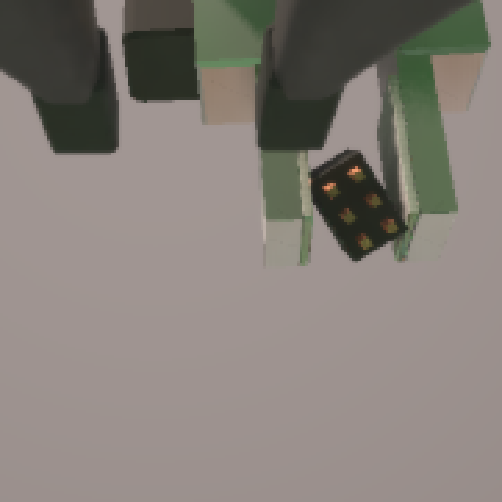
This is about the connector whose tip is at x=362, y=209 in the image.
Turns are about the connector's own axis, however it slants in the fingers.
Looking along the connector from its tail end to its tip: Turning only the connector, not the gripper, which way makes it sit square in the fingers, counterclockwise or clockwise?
counterclockwise
